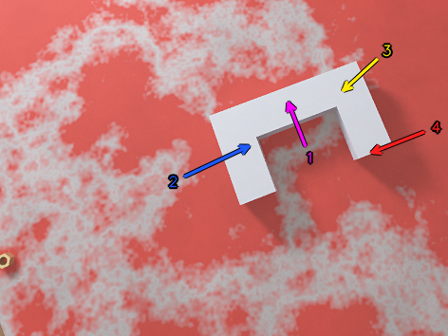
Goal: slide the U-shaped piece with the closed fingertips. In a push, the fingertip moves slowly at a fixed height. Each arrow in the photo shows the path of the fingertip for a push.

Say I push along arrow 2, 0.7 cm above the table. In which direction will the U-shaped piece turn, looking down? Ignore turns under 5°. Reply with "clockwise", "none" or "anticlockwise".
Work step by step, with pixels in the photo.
The push goes from (185, 176) to (248, 146).
In the photo, it goes mostly right.
The center of mass is at (296, 124).
The push's line passes through the center of mass.
Pushing right, through the center of mass, slides it with almost no turn.
Answer: none
